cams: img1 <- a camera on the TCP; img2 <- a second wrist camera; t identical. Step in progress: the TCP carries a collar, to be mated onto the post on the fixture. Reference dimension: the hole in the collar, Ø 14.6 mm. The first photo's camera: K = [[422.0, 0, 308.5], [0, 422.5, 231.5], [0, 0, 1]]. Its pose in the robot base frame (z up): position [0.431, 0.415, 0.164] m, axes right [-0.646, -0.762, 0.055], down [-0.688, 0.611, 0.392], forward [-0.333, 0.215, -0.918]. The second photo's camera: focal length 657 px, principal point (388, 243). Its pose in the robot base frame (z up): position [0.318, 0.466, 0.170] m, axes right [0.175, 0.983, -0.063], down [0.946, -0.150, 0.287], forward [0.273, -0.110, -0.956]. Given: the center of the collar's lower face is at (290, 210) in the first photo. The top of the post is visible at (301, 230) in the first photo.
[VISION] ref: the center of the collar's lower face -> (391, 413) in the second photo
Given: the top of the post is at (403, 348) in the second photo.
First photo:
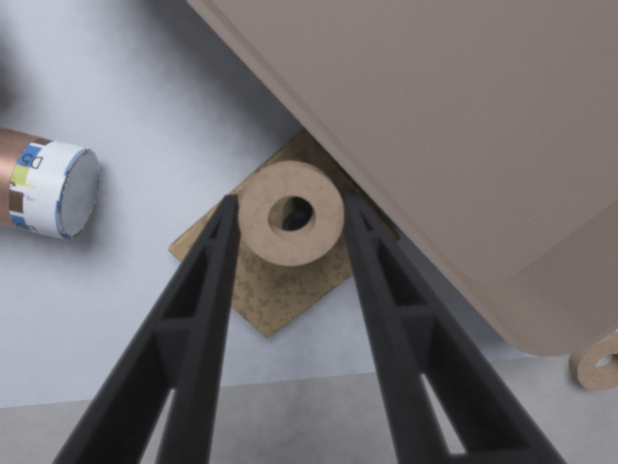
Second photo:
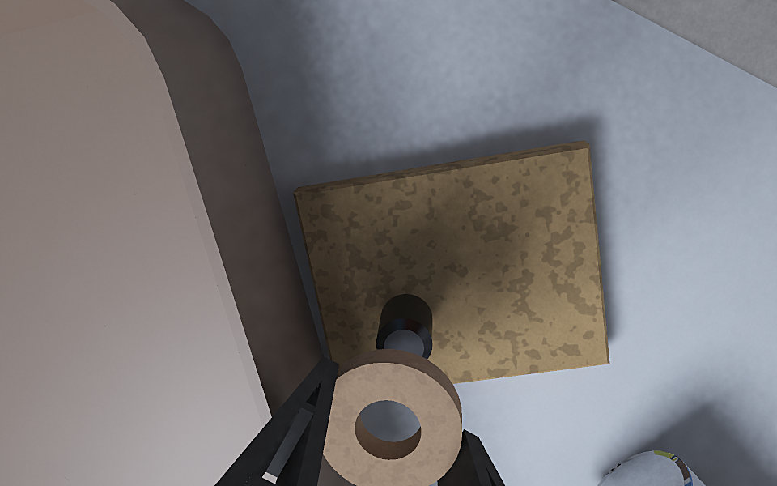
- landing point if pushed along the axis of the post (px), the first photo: (290, 200)
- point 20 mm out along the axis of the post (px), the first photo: (303, 255)
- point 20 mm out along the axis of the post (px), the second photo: (399, 390)

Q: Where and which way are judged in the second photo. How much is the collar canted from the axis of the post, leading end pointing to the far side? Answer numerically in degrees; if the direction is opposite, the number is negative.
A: 1

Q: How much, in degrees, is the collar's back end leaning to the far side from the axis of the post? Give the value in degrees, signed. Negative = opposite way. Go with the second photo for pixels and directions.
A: -1

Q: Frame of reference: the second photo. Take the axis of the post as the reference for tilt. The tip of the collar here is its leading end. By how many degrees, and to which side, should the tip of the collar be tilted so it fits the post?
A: 3° to the left

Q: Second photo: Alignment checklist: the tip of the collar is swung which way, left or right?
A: right

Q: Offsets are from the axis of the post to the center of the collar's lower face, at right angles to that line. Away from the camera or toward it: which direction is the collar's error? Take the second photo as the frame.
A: Away from the camera.

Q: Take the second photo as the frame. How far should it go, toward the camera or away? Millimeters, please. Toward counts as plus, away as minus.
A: +11.7 mm
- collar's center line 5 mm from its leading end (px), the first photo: (291, 216)
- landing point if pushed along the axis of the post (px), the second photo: (393, 391)
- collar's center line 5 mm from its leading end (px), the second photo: (388, 425)

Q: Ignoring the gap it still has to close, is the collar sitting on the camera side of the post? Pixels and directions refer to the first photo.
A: Yes

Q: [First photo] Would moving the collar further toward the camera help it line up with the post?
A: No
